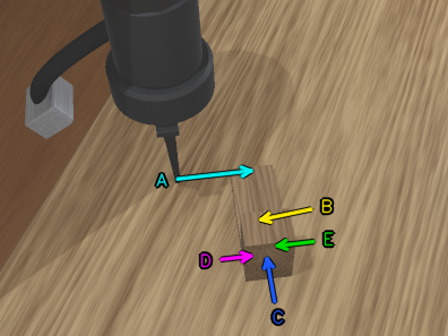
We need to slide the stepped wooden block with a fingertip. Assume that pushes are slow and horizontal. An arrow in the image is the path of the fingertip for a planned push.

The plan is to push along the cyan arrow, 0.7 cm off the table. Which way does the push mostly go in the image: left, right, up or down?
right

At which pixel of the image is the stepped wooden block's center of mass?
(263, 232)

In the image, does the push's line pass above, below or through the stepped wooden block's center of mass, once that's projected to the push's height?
Above it

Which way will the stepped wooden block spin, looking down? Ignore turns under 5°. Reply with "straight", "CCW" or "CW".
CW
